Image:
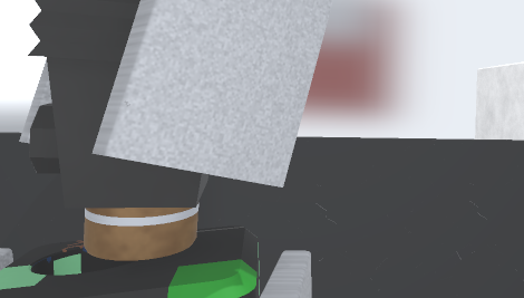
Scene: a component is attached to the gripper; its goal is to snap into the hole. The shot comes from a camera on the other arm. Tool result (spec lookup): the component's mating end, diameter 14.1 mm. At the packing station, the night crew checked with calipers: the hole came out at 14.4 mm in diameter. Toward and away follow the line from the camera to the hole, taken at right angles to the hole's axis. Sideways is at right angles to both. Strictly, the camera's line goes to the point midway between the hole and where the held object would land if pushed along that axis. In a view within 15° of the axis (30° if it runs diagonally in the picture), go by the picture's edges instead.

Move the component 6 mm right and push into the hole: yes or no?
No. That move goes the wrong way. Tilt the component's rear end 4 degrees left and 5 degrees farther from the camera, pivoting on its tip. Shift the component 6 mm left. Then guide it straight in.
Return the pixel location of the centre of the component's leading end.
(142, 243)
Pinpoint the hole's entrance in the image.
(96, 256)
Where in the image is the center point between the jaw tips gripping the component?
(146, 163)
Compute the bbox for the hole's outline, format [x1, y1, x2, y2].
[30, 241, 154, 274]
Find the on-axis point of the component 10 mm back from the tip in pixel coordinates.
(146, 173)
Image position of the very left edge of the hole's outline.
(31, 266)
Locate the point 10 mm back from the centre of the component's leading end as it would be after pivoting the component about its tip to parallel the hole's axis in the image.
(140, 172)
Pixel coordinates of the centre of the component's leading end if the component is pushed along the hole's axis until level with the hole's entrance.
(142, 249)
